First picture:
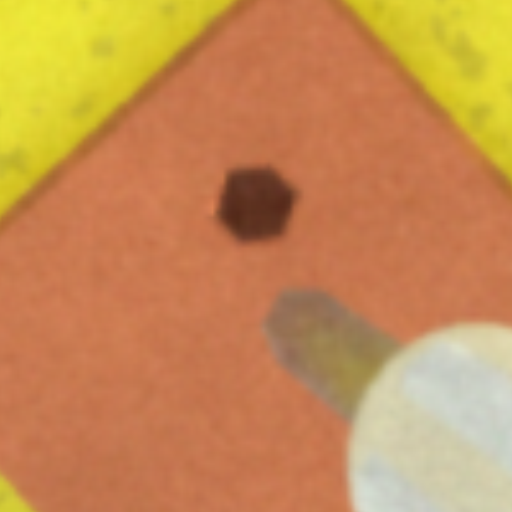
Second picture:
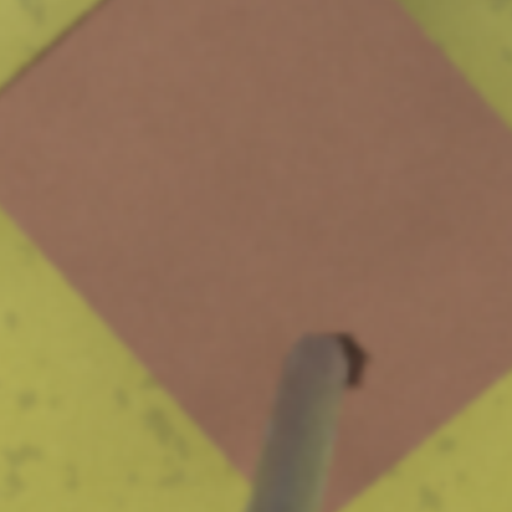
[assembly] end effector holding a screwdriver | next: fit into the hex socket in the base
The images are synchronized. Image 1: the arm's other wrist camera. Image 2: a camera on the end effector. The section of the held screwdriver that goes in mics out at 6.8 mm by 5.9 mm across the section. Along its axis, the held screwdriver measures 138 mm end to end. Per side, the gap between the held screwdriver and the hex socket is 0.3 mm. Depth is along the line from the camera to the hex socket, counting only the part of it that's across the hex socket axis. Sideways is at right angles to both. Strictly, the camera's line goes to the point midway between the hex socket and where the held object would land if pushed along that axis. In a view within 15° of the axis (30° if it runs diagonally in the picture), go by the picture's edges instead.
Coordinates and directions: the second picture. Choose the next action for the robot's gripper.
Tilt the screwdriver's tail end 14 degrees right and 5 degrees toward the camera, pivoting on its tip. Twist it 18 degrees counterclockwise, as seen from its tail end. Move the screwdriver 2 mm right and 6 mm away from the camera. Then push it straight in.
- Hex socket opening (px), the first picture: (255, 205)
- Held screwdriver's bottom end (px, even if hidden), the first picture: (298, 325)
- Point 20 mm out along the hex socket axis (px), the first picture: (251, 275)
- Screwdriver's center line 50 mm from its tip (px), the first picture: (431, 426)
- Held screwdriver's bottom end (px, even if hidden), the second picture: (317, 359)
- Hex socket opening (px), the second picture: (336, 363)
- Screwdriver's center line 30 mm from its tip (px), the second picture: (287, 488)
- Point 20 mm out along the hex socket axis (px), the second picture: (356, 410)
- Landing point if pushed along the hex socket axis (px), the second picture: (302, 320)
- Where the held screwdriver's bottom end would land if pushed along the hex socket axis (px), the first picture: (299, 260)

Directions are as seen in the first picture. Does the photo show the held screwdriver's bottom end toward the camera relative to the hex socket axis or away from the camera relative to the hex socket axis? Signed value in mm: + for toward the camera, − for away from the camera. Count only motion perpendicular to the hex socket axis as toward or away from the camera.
-5

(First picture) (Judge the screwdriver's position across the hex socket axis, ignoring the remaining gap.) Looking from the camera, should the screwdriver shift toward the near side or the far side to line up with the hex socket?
Near side
